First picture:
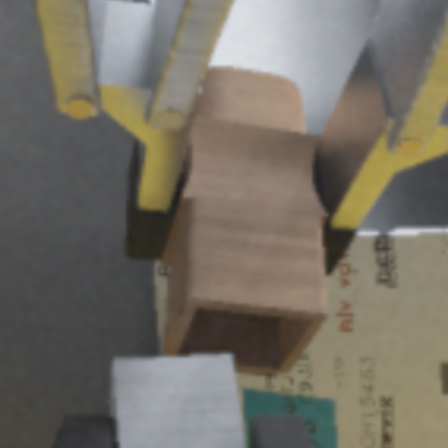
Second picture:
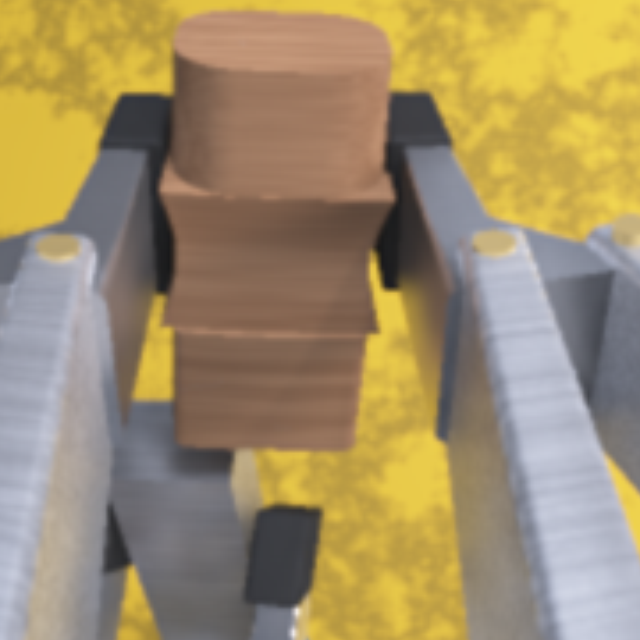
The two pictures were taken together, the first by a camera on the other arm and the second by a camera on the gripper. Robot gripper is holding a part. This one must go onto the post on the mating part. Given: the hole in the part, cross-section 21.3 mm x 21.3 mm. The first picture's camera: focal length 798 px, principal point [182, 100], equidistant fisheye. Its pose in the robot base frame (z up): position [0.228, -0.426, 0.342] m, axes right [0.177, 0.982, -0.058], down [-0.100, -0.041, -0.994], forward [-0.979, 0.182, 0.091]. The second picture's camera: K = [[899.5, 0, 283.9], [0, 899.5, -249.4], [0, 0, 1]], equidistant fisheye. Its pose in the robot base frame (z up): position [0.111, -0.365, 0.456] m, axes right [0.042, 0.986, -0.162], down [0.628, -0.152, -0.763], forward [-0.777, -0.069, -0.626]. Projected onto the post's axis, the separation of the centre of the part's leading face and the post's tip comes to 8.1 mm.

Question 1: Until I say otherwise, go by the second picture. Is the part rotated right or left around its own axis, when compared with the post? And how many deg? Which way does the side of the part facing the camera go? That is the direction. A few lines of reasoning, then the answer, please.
Across its leading end, its midline runs from [179, 391] to [349, 397]
Matched to the post, that would run from [180, 387] to [349, 401]
So it's rolled about 4° right
Answer: Right, 4°
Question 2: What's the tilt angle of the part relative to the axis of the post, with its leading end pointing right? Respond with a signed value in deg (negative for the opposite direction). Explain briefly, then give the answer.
Leading end at [264, 396]
50 mm back along its center line: [278, 121]
If it were straight, that would be at [222, 124]
The difference has a component of 55.6 px right
At about 7.48 px/mm, that's 55.6 / 7.48 = 7.4 mm
Its tail end leans asin(7.4 / 50) = 9° that way, so its leading end points left
Answer: -9
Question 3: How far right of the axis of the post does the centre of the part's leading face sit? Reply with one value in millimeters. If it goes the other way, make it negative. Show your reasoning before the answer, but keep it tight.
Leading end at [264, 396], post at [176, 439]
Gap along the axis ≈ 8.1 mm
Pushed straight on, it lands at [270, 430]
Its miss has a component of 94.5 px right
Scale that way ≈ 6.29 px/mm
Offset = 94.5 / 6.29 = 15.0 mm
Answer: 15.0
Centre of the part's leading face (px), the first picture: [241, 340]
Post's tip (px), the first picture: [167, 379]
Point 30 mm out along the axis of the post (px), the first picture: [153, 239]
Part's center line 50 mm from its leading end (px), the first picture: [240, 143]
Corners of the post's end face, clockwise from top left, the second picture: [128, 399], [243, 401], [230, 483], [102, 477]
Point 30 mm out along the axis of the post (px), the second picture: [143, 301]
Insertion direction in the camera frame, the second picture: [0.10, 0.99, 0.03]
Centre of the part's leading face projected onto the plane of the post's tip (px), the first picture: [247, 380]
